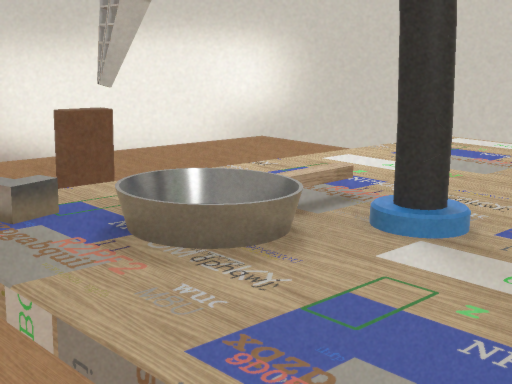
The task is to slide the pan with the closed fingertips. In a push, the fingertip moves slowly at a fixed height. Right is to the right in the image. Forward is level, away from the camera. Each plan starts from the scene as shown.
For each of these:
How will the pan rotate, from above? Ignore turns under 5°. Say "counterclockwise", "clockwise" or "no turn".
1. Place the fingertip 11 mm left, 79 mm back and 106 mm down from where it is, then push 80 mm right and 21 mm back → counterclockwise
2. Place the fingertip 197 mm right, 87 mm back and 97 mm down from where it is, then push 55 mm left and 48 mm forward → counterclockwise
